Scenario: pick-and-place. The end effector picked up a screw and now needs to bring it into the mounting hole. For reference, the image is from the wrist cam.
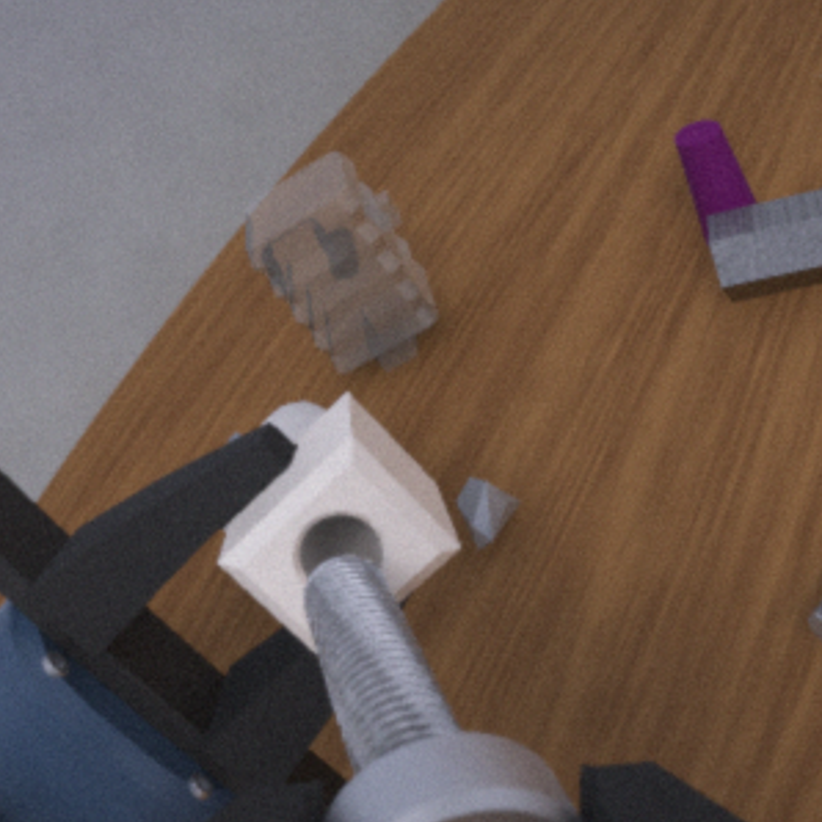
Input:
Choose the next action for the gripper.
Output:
Tilt the screw's back end 8° left and 4° towards the camera, pivoting on its tip. Shift the screw 1.6 mm towards the camera. Then slide it straight in.
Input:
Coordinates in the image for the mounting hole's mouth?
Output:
(341, 557)
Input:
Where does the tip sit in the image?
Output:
(344, 594)
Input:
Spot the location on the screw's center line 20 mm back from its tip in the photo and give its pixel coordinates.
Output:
(373, 665)
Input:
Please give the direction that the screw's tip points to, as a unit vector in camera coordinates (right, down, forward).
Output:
[-0.28, -0.43, 0.86]
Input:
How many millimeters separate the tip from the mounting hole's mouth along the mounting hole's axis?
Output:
10.6 mm
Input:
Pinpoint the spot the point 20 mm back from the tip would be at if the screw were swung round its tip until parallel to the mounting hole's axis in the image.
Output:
(347, 658)
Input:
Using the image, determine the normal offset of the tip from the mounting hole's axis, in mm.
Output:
1.6
